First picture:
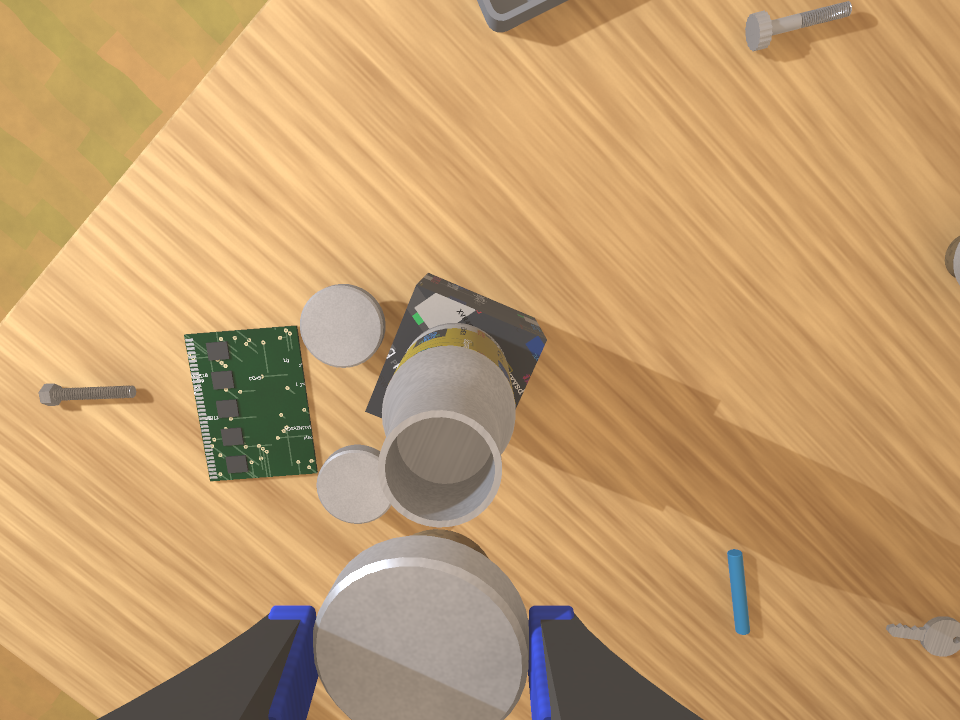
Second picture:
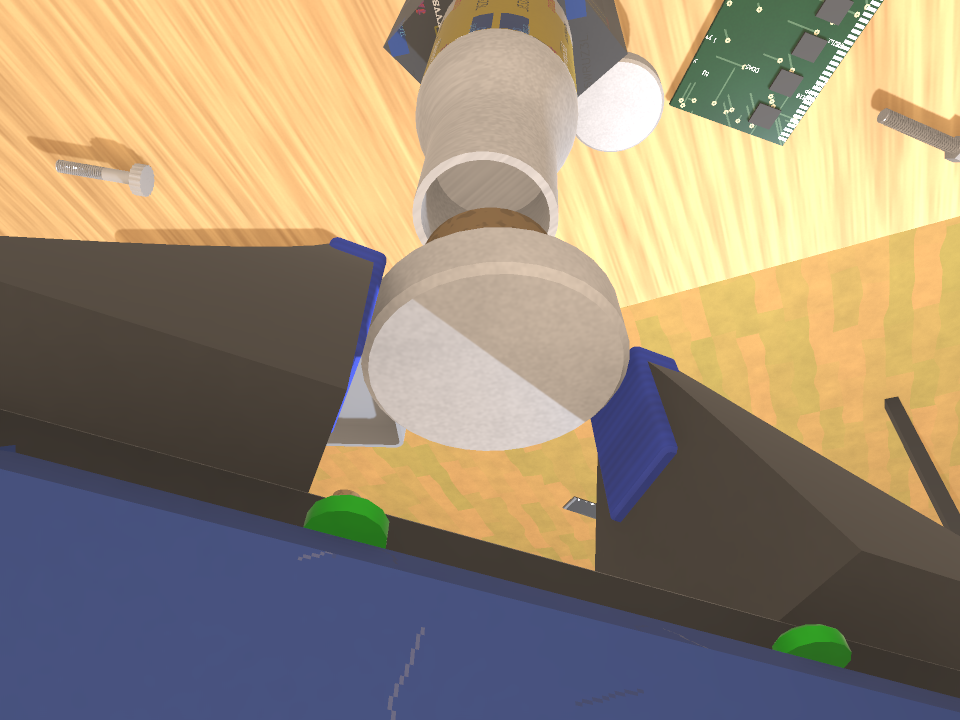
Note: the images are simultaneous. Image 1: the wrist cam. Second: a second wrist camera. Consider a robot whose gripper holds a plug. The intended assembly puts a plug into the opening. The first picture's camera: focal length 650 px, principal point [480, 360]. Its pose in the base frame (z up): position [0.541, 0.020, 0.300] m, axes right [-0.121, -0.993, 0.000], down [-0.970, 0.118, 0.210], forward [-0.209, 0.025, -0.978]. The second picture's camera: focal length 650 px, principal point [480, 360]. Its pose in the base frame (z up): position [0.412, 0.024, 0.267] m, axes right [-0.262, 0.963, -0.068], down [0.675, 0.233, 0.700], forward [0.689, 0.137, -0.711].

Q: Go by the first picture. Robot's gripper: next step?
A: Swing the plug's back end 5.6 degrees to the right and 2.1 degrees nearer to the camera, pivoting on its leading end. Move the plug 3.3 mm to the left and 10.5 mm nearer to the camera. Then push it straight in.
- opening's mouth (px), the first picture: [439, 469]
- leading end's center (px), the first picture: [440, 578]
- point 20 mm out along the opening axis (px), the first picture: [434, 505]
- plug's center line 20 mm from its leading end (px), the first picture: [421, 645]
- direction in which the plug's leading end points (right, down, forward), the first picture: [0.10, -0.23, 0.97]
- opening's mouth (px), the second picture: [485, 219]
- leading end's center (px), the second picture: [488, 266]
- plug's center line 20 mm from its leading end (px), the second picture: [494, 354]
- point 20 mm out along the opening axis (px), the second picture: [478, 279]
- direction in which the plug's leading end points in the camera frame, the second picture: [-0.03, -0.71, 0.70]
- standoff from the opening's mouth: 30.3 mm
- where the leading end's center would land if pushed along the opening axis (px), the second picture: [497, 172]
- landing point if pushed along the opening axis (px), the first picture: [448, 511]
